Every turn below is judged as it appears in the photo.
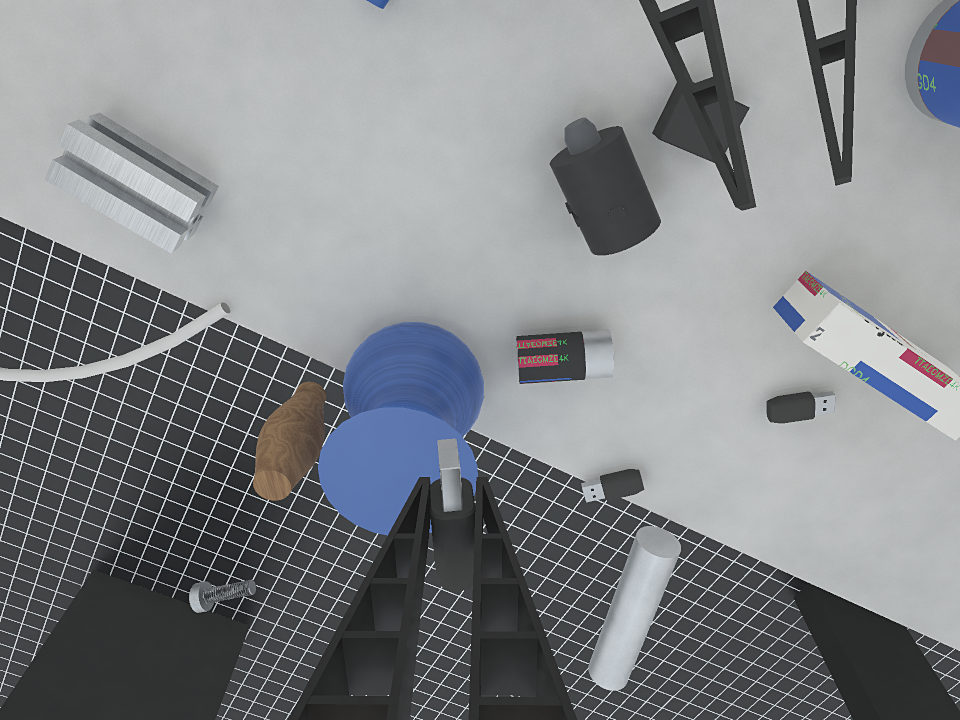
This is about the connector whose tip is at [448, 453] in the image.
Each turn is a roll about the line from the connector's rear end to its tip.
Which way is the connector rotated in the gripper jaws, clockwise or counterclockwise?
counterclockwise
